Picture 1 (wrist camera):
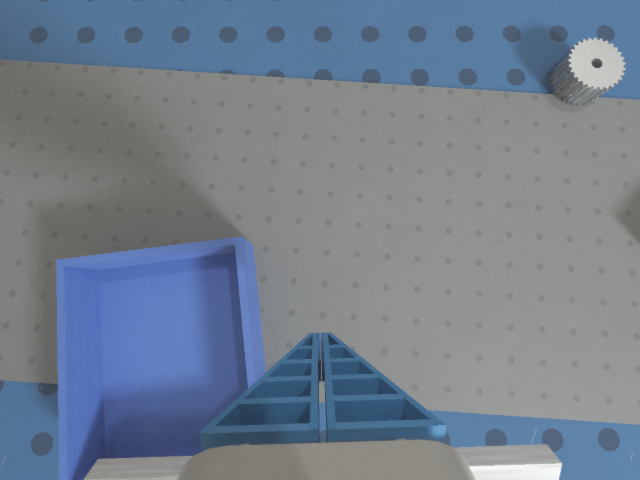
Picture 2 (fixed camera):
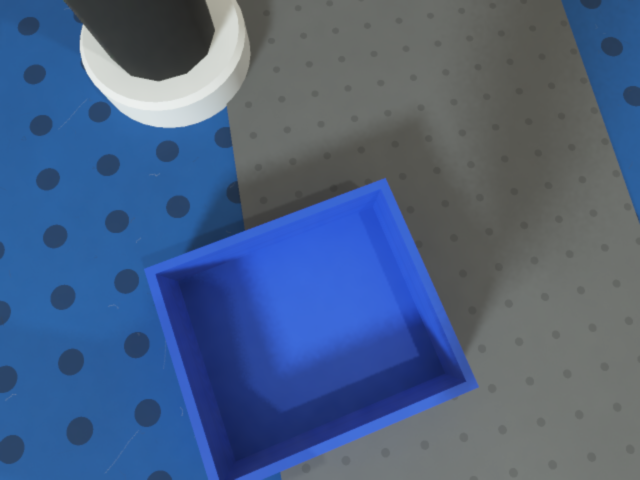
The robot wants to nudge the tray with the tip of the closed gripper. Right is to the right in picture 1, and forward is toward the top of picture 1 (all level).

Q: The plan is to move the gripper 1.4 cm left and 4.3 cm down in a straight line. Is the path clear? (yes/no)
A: yes
